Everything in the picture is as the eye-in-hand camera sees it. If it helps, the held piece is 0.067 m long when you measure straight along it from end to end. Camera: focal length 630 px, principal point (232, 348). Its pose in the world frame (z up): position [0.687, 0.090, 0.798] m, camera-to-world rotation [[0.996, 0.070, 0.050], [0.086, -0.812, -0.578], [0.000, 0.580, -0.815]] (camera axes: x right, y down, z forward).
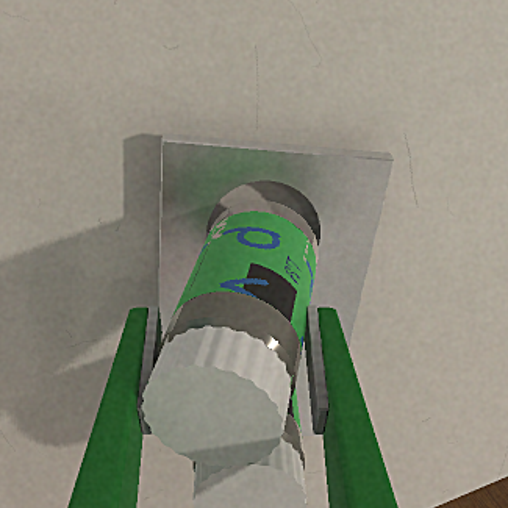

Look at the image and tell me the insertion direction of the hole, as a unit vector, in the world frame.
[0.00, 0.00, -1.00]
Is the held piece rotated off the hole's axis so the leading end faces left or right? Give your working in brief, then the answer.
Leading end at (263, 247)
50 mm back along its center line: (228, 363)
If it were straight, that would be at (272, 350)
The difference has a component of 46.0 px left
At about 4.53 px/mm, that's 46.0 / 4.53 = 10.2 mm
Its rear end leans asin(10.2 / 50) = 12° that way, so its leading end points right
So: right
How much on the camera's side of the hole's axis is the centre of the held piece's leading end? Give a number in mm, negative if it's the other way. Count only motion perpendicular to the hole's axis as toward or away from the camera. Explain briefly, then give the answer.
Leading end at (263, 247), hole at (263, 235)
Gap along the axis ≈ 3.1 mm
Pushed straight in, it lands at (263, 242)
Its miss has a component of 6.3 px farther from the camera
Scale that way ≈ 3.2 px/mm
Offset = 6.3 / 3.2 = 2.0 mm
So: -2.0
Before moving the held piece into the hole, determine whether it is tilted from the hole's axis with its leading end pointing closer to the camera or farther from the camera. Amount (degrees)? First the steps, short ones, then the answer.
Leading end at (263, 247)
50 mm back along its center line: (228, 363)
If it were straight, that would be at (272, 350)
The difference has a component of 12.9 px farther from the camera
At about 3.66 px/mm, that's 12.9 / 3.66 = 3.5 mm
Its rear end leans asin(3.5 / 50) = 4° that way, so its leading end points closer to the camera
So: closer, 4 degrees
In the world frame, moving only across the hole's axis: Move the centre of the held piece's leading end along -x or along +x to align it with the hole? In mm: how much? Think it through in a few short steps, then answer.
Move right ≈ 0.3 mm, along [0.98, 0.19, 0.00]
Move farther from the camera ≈ -2.0 mm, along [0.19, -0.98, 0.00]
x: 0.3 × 0.98 + -2.0 × 0.19 = -0.1 mm
So: -x, 0.1 mm
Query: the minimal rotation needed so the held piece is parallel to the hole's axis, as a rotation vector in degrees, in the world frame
[-6, 11, 0]
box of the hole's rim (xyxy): [206, 180, 320, 285]
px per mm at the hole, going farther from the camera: 3.2
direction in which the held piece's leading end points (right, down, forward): [0.19, -0.64, 0.74]
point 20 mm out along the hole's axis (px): (266, 269)
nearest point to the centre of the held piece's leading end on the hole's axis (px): (263, 240)
